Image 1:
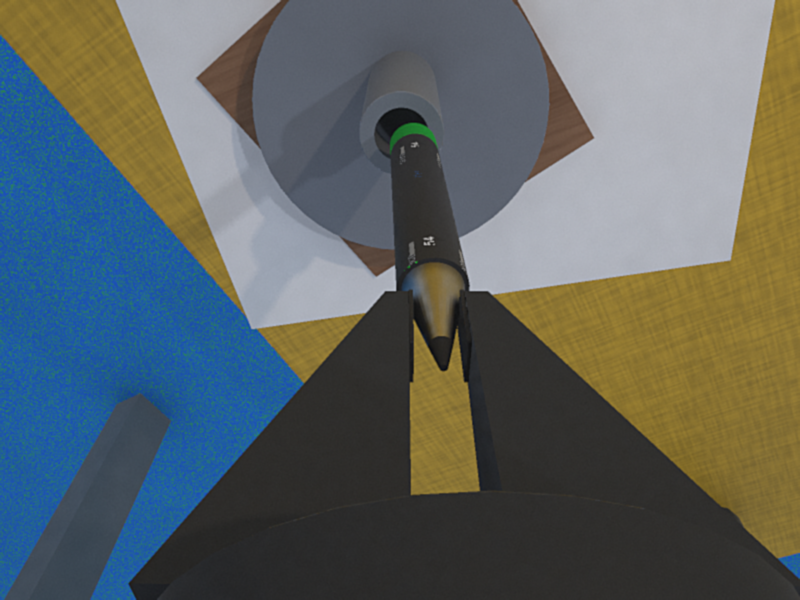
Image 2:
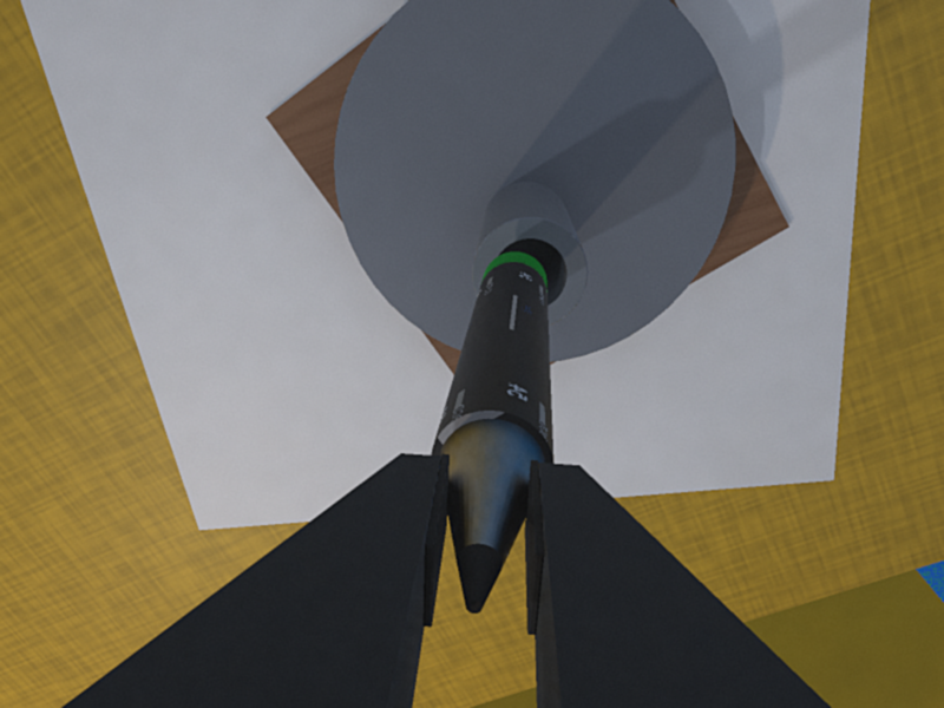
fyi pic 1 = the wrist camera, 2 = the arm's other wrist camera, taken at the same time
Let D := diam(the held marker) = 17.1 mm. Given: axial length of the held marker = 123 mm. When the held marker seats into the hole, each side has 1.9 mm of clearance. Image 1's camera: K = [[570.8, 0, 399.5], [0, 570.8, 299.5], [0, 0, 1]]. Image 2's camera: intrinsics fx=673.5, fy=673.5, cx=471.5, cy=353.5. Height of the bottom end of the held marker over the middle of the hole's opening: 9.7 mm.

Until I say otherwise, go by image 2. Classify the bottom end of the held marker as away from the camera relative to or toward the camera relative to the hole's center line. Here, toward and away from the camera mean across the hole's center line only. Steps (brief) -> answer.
Image 2: leading end at (514, 282), hole at (529, 275)
Image 1: leading end at (412, 145), hole at (401, 135)
Let g be the gap along the axis, d the offset away from image 2's camera, and s the offset to the right in image 2
s ≈ -4.2 mm
In image 2 it looks 1.5 mm out along the axis: 0.27 g + 0.96 d + 0.04 s = 1.5
In image 1 it looks 3.5 mm out along the axis: 0.32 g - 0.94 d + 0.13 s = 3.5
Solving: g = 9.7 mm, d = -1.0 mm
=> Toward
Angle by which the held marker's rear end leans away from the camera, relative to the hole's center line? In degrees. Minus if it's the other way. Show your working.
Leading end at (514, 282)
50 mm back along its center line: (506, 348)
If it were straight, that would be at (515, 350)
The difference has a component of 2.5 px toward the camera
At about 4.64 px/mm, that's 2.5 / 4.64 = 0.5 mm
Its rear end leans asin(0.5 / 50) = 1° that way, so its leading end points away from the camera
=> -1
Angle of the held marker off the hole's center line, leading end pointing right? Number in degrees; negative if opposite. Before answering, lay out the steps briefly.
Leading end at (514, 282)
50 mm back along its center line: (506, 348)
If it were straight, that would be at (515, 350)
The difference has a component of 8.9 px left
At about 5.0 px/mm, that's 8.9 / 5.0 = 1.8 mm
Its rear end leans asin(1.8 / 50) = 2° that way, so its leading end points right
=> 2
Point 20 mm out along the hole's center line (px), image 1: (401, 154)
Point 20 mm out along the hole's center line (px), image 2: (531, 296)
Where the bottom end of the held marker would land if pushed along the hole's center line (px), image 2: (514, 272)
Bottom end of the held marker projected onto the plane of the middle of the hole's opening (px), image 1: (412, 136)
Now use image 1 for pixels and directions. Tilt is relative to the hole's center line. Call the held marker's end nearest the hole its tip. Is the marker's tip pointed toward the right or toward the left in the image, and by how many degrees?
Toward the left, 2°
